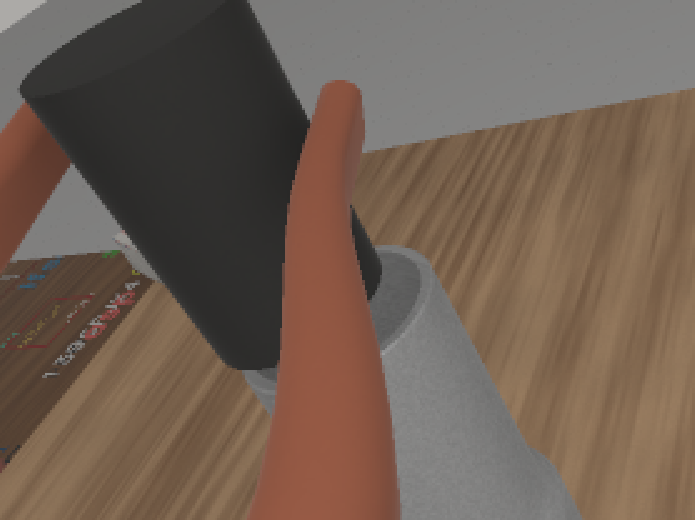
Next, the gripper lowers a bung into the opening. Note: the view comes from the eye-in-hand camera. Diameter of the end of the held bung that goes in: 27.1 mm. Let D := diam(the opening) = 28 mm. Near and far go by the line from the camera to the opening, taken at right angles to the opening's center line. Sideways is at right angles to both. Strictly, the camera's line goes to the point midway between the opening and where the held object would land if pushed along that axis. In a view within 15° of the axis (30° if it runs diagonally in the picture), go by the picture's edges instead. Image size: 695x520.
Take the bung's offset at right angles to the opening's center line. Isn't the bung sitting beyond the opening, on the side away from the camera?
No
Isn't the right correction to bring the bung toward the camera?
No
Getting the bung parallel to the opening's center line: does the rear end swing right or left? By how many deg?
0.0°
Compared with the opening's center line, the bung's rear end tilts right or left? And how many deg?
0.0°
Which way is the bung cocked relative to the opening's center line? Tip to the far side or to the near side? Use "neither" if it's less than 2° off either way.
neither
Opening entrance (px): (336, 312)
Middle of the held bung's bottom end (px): (300, 303)
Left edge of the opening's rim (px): (253, 365)
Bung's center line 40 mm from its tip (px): (151, 64)
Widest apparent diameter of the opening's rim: 191 px
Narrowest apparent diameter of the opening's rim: 96 px
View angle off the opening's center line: 58.8°
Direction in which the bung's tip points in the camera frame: [0.37, 0.82, 0.43]
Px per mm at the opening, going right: 6.9
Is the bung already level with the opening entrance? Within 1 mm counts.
No
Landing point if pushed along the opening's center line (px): (326, 345)
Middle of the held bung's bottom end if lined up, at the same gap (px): (311, 272)
